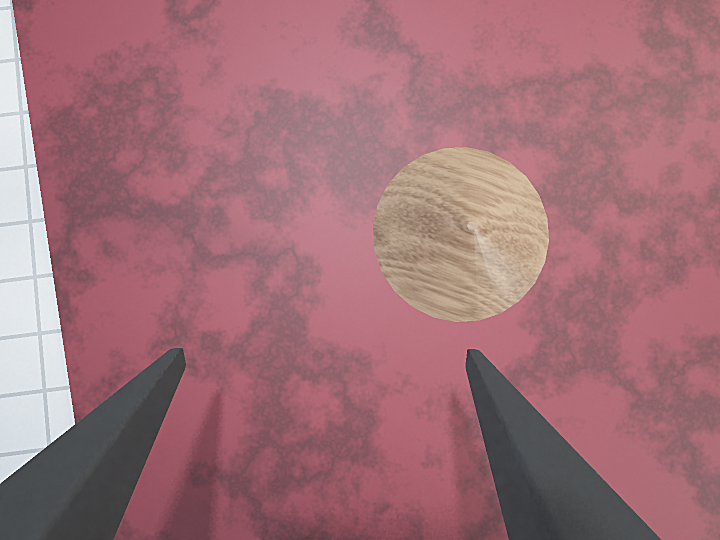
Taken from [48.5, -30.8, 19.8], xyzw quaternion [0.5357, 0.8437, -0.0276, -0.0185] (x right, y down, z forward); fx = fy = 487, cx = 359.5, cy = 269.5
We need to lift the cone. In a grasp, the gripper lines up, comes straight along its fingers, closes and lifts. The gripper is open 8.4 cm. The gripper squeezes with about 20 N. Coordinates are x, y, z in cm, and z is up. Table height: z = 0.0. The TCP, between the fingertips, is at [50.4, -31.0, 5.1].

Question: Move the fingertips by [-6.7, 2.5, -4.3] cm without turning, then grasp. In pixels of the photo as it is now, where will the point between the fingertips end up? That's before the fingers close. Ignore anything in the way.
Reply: [462, 216]

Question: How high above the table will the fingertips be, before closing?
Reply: 0.8 cm

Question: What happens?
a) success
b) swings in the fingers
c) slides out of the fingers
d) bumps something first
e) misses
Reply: c
